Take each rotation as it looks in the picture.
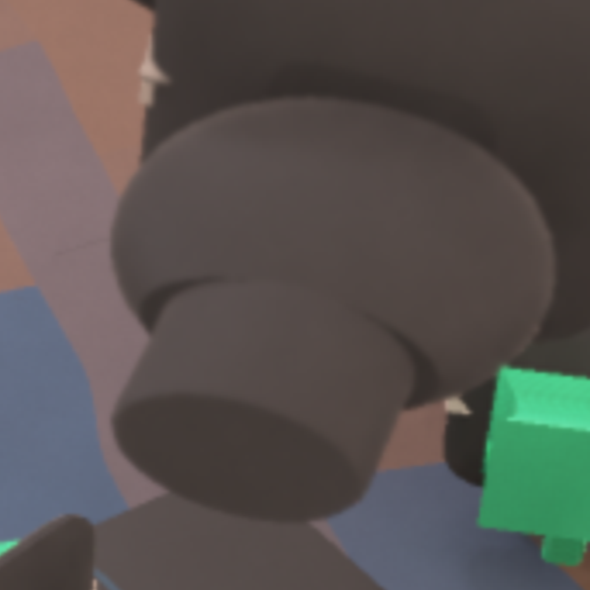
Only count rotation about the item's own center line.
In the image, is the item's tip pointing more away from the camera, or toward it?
toward
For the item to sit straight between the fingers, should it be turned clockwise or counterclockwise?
clockwise
